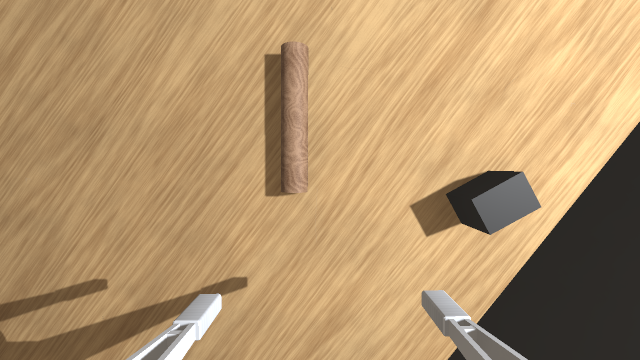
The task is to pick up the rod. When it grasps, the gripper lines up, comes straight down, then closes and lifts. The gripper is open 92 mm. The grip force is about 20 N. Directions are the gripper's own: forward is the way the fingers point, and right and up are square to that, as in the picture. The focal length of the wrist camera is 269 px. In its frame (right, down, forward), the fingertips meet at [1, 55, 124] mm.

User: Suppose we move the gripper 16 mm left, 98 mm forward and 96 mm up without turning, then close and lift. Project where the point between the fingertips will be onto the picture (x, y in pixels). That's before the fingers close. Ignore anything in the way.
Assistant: [299, 124]

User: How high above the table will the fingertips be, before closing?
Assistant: 22 mm

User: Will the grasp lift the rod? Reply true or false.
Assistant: false

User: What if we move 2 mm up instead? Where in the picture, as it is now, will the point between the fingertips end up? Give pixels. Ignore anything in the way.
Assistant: [321, 295]

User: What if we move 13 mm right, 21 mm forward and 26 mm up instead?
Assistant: [344, 232]

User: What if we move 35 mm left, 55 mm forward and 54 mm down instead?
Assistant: [271, 337]

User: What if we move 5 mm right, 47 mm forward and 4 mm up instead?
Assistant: [328, 257]

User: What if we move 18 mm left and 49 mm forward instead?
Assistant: [293, 262]

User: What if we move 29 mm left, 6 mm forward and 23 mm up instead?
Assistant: [260, 248]

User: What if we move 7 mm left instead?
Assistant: [305, 300]
